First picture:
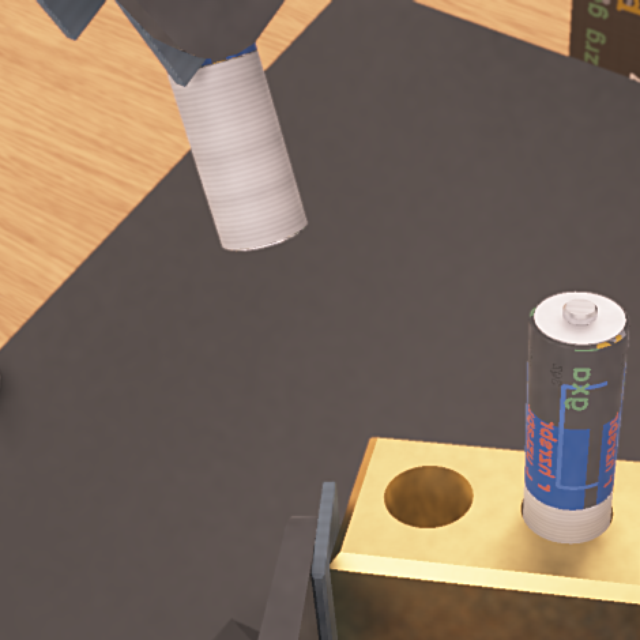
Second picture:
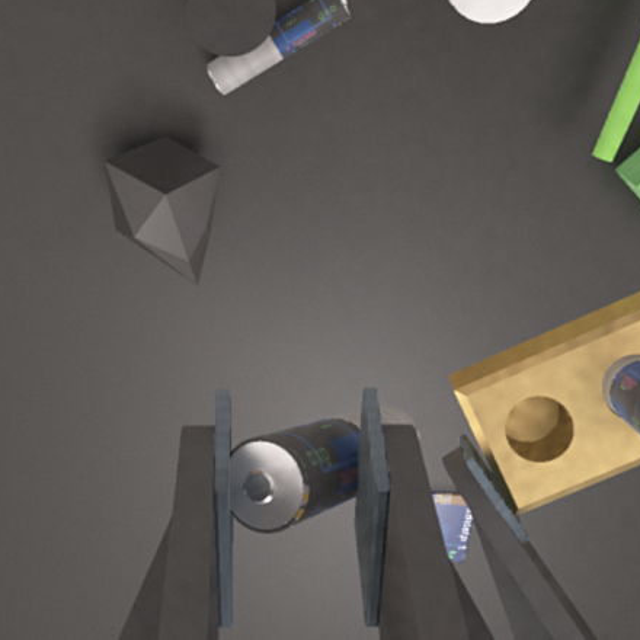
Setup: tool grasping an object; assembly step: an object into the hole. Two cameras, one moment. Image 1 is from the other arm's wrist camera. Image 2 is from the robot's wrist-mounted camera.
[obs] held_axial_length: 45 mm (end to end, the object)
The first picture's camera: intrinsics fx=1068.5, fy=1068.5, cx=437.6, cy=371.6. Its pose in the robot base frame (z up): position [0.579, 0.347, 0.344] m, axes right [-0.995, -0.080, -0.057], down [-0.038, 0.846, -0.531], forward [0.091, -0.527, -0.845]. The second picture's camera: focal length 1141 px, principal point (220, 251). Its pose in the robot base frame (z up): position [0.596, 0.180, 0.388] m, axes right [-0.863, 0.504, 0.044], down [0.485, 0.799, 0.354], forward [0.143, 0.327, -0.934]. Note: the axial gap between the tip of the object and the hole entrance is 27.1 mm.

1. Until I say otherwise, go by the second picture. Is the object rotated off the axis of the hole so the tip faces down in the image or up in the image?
down
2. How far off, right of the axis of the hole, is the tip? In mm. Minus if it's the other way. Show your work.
Tip at (385, 441), hole at (539, 429)
Gap along the axis ≈ 27.1 mm
Pushed straight in, it lands at (384, 406)
Its miss has a component of 155.2 px left
Scale that way ≈ 6.17 px/mm
Offset = 155.2 / 6.17 = 25.2 mm
Final answer: -25.2
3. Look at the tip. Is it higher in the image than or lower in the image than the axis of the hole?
higher
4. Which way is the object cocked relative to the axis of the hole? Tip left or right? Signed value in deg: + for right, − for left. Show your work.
Tip at (385, 441)
30 mm back along its center line: (309, 468)
If it were straight, that would be at (387, 496)
The difference has a component of 78.7 px left
At about 8.5 px/mm, that's 78.7 / 8.5 = 9.3 mm
Its rear end leans asin(9.3 / 30) = 18° that way, so its tip points right
Final answer: 18
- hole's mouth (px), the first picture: (428, 495)
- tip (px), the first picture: (265, 236)
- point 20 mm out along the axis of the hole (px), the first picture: (423, 365)
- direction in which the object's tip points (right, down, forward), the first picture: [0.23, 0.90, 0.37]
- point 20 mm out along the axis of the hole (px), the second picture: (558, 457)
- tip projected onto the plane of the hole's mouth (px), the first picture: (290, 411)
